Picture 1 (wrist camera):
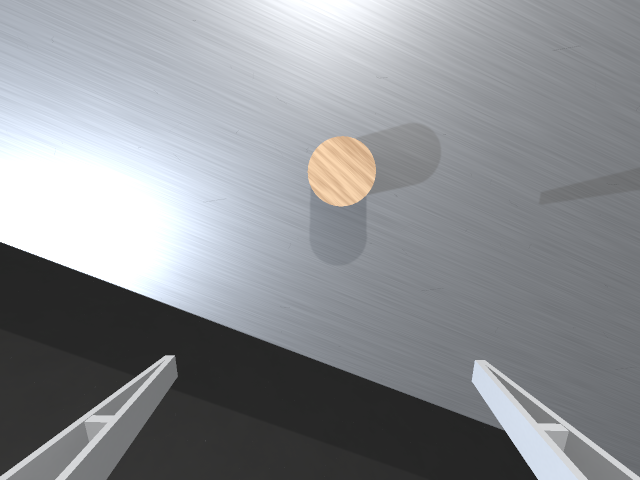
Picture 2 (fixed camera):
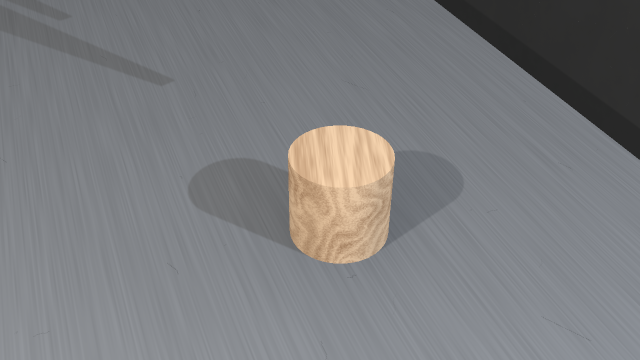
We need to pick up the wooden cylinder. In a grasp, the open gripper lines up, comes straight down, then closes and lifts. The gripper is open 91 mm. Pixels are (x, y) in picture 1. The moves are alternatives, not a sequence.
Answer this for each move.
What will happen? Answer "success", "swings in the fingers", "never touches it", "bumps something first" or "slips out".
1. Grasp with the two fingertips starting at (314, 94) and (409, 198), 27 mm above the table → slips out
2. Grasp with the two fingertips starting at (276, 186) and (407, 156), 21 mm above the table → success
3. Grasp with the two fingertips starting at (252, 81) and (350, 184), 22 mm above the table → bumps something first
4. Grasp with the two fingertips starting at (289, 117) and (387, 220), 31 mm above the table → success
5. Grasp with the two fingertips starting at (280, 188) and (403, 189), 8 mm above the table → success
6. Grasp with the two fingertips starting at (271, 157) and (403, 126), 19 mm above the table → slips out
